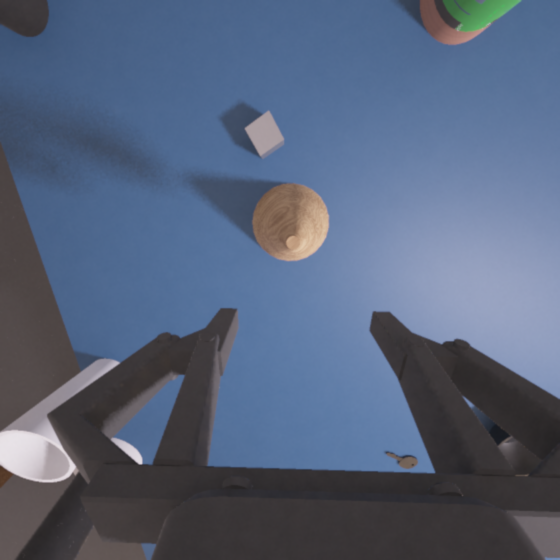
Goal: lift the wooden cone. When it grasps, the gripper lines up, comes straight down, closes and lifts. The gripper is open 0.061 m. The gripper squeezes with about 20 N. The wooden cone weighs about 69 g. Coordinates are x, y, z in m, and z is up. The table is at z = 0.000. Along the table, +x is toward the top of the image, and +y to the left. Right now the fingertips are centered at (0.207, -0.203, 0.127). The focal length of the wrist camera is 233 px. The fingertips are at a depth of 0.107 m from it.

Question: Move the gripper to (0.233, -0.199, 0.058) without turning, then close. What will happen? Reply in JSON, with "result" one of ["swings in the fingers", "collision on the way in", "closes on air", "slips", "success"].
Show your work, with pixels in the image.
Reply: Open fingertips: (248, 234) and (336, 236)
Their height above the table: 0.058 m
Way in: clear.
The fingers overlap it by 0.020 m from their tips.
Width at the pads: 0.024 m
Once gripped, the pads press on it about 20° from head-on.
Weight: about 69 g
Center of mass: (291, 228), 0.001 m horizontally from the middle of where it's gripped
The pads can hold that.
Answer: {"result": "success"}
